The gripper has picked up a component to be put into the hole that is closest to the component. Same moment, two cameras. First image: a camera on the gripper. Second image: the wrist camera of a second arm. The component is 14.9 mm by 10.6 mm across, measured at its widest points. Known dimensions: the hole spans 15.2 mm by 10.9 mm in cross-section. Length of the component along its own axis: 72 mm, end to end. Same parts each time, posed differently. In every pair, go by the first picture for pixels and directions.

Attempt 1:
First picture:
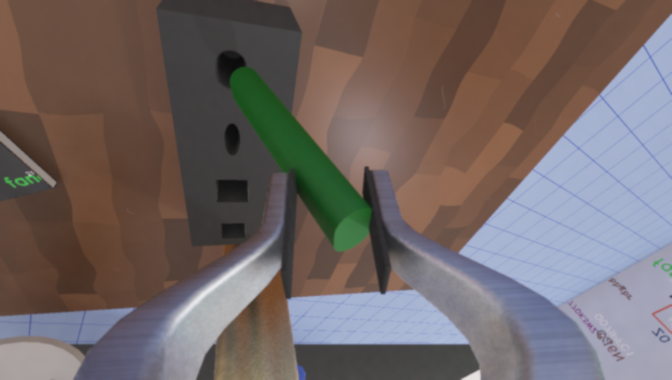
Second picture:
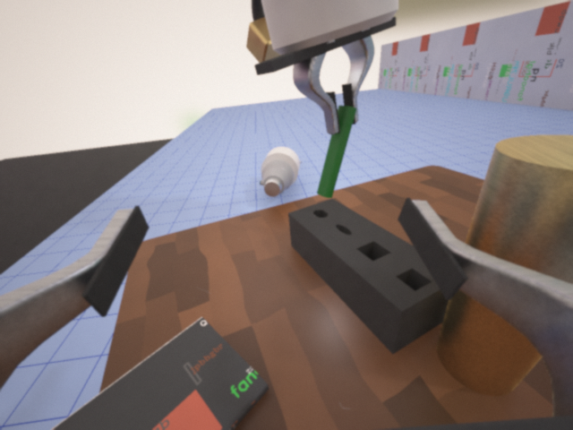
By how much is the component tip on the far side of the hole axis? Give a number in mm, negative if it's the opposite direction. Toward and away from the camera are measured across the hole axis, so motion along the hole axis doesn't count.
-1
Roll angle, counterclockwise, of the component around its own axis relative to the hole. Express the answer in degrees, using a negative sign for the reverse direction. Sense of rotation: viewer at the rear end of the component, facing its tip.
12
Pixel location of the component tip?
[245, 87]
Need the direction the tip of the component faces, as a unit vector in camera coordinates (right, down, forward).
[-0.51, -0.65, 0.57]
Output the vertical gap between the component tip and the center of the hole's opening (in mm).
16

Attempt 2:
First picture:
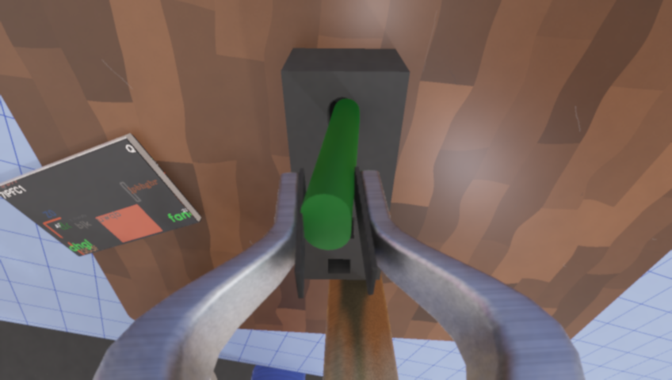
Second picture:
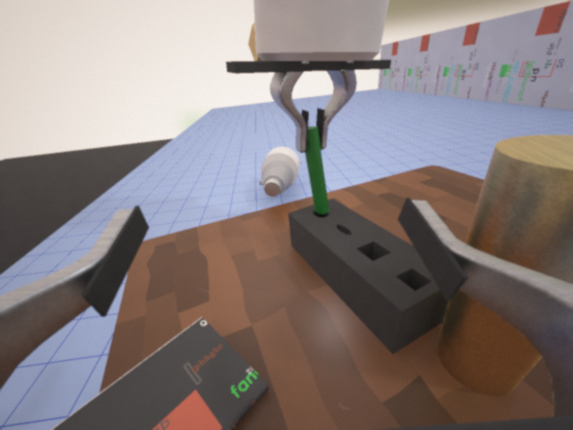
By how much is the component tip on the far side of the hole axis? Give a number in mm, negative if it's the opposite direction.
-1
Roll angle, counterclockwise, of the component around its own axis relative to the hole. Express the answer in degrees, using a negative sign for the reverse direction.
2
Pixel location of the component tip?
[346, 116]
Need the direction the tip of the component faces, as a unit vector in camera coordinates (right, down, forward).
[0.09, -0.52, 0.85]
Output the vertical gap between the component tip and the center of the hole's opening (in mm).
2

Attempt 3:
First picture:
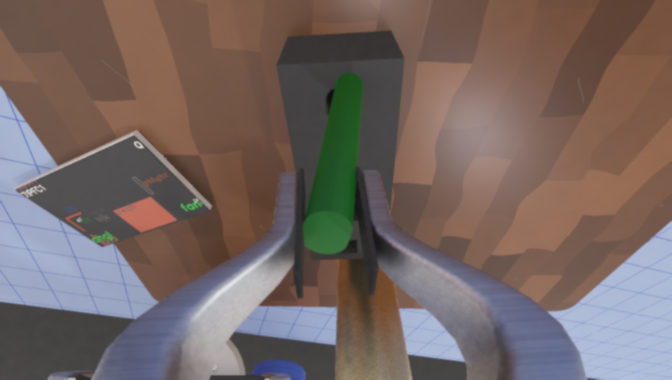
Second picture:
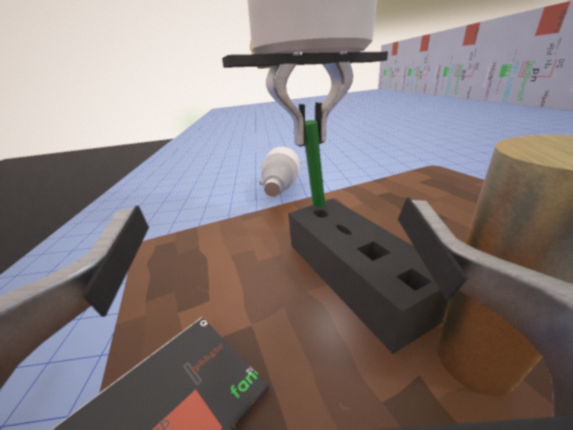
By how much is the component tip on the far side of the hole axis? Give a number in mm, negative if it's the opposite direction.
-9
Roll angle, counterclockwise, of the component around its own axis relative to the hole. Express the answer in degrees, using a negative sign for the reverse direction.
-15
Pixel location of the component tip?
[348, 91]
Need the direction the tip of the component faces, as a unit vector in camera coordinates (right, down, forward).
[0.10, -0.67, 0.73]
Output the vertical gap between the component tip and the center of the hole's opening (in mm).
6

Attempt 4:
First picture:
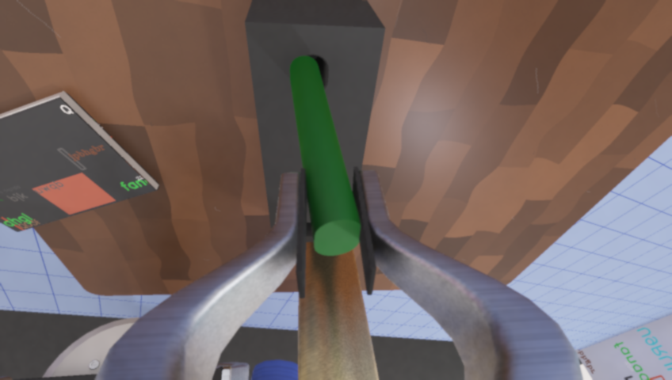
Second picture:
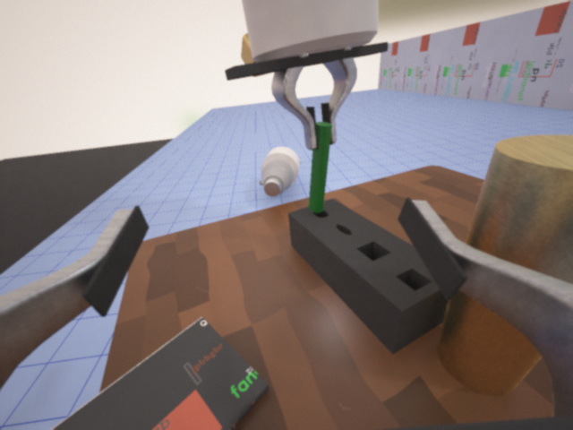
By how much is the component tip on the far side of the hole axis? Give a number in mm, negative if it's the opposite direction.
-3
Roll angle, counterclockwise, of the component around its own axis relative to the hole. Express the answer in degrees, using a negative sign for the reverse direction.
1
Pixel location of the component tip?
[304, 75]
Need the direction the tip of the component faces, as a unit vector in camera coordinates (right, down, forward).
[-0.17, -0.75, 0.64]
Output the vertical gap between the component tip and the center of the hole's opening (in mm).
5
